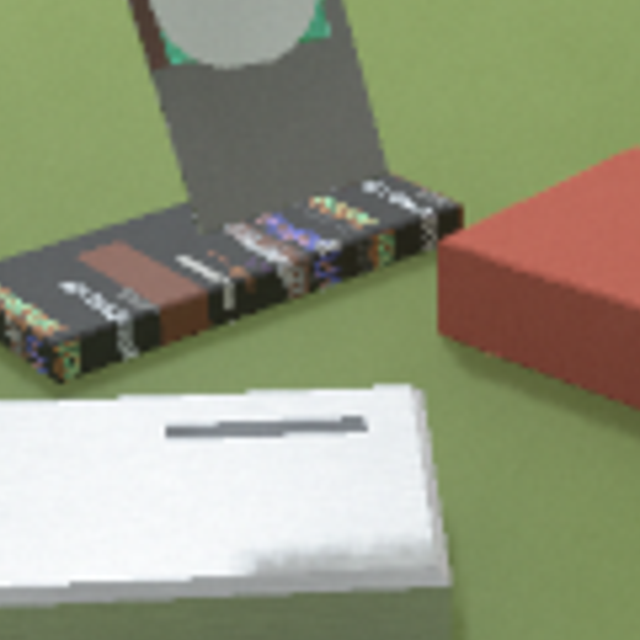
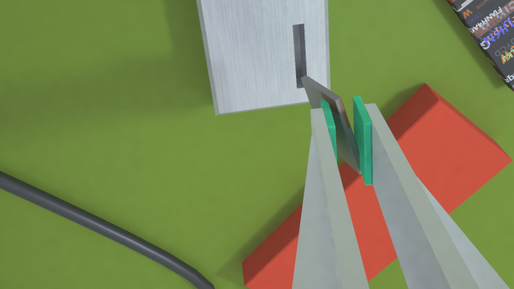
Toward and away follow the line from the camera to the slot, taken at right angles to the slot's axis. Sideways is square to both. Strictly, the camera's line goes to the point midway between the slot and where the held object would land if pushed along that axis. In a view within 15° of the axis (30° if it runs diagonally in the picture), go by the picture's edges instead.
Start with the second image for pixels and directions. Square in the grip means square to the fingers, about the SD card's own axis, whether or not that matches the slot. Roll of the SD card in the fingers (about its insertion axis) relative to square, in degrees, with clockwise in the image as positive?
-15.2°

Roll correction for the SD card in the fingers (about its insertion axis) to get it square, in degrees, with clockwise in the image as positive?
15.2°

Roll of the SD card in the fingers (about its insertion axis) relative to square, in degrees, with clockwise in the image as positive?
-15.2°

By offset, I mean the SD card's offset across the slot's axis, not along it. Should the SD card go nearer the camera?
Yes

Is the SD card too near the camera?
No

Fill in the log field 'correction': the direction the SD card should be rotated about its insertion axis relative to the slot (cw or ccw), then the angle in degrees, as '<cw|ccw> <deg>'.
cw 13.3

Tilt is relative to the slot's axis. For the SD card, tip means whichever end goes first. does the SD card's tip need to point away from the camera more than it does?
no

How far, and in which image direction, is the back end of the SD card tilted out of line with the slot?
11.4° to the right

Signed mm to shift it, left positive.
-2.1 mm

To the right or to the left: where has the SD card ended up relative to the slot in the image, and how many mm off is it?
To the left, 2.1 mm

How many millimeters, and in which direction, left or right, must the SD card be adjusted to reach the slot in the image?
2.1 mm, right
